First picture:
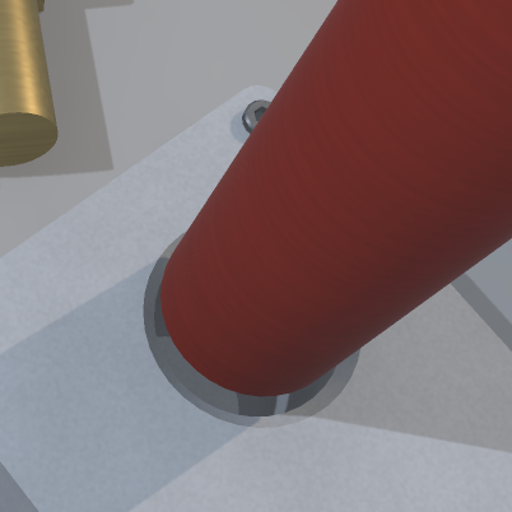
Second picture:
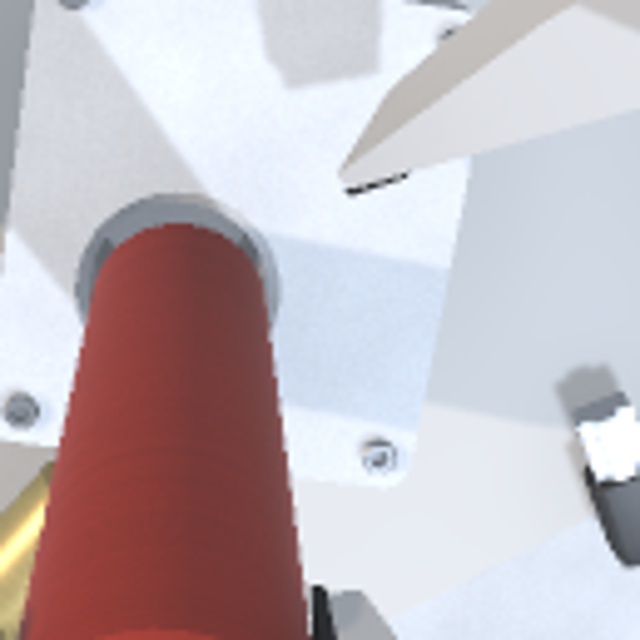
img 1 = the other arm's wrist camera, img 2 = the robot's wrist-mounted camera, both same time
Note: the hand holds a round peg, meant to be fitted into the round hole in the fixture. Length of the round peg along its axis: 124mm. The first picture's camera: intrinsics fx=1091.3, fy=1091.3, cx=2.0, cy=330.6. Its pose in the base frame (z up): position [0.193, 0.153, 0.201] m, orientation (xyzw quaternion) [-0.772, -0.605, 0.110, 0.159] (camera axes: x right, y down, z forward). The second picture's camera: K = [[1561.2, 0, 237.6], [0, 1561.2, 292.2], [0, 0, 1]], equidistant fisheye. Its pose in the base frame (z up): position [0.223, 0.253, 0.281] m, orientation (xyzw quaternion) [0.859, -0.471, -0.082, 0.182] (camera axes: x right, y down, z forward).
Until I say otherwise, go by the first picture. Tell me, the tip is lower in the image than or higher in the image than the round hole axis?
Higher
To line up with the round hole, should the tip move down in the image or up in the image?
Down
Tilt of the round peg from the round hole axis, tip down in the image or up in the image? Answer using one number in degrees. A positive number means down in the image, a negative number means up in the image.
+1
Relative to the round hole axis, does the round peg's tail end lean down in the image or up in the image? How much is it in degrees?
1° up
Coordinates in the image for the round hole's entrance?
(253, 318)
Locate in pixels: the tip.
(252, 306)
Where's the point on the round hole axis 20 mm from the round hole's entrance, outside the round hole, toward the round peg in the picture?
(302, 268)
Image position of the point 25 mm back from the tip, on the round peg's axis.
(320, 234)
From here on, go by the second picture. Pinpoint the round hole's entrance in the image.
(177, 292)
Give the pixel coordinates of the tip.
(178, 305)
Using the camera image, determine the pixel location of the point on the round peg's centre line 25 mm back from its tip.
(176, 360)
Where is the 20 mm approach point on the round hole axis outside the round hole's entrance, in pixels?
(179, 333)
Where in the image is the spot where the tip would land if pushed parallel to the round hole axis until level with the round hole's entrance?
(178, 300)
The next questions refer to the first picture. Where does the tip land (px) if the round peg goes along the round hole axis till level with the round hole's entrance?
(246, 312)
